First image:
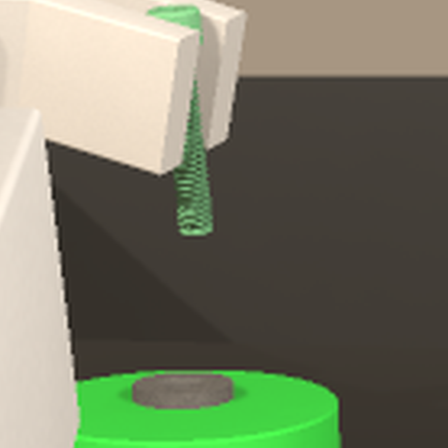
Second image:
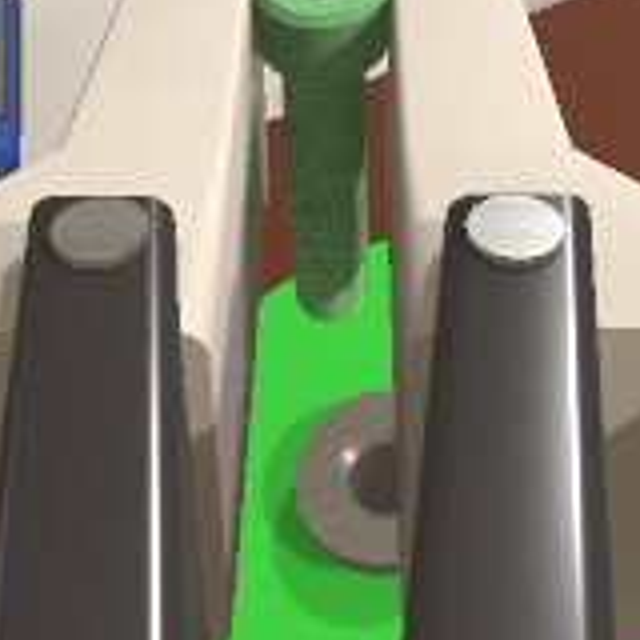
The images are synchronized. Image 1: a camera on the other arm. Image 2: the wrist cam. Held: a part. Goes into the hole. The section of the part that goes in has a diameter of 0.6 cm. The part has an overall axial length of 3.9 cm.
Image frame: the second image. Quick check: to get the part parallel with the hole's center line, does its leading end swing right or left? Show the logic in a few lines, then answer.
Leading end at (330, 292)
30 mm back along its center line: (323, 56)
If it were straight, that would be at (245, 60)
The difference has a component of 73.7 px right
At about 14.64 px/mm, that's 73.7 / 14.64 = 5.0 mm
Its back end leans asin(5.0 / 30) = 10° that way, so its leading end points left
=> Right
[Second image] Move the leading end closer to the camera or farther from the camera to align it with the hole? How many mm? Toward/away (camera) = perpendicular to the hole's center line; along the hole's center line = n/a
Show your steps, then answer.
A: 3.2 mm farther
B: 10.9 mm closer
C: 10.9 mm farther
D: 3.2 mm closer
The second image: leading end at (330, 292), hole at (384, 472)
The first image: leading end at (196, 230), hole at (183, 382)
Let g be the gap along the axis, d the offset away from the second image's camera, and s the offset to the right in the second image
s ≈ 1.1 mm
In the second image it looks 14.9 mm out along the axis: 0.45 g + 0.89 d - 0.01 s = 14.9
In the first image it looks 25.9 mm out along the axis: 0.98 g - 0.04 d - 0.21 s = 25.9
Solving: g = 26.8 mm, d = 3.2 mm
=> D
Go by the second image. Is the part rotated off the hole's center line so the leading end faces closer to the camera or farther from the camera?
Farther
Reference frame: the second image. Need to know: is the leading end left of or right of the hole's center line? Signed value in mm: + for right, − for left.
1.1
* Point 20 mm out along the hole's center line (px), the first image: (181, 269)
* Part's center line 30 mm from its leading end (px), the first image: (177, 59)
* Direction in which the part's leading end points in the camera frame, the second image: [0.01, 0.68, 0.74]
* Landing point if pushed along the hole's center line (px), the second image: (384, 440)
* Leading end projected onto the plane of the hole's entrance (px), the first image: (199, 384)
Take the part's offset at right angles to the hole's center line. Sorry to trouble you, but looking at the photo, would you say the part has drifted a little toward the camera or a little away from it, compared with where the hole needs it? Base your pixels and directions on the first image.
toward
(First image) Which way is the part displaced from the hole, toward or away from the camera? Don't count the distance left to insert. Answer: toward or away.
toward
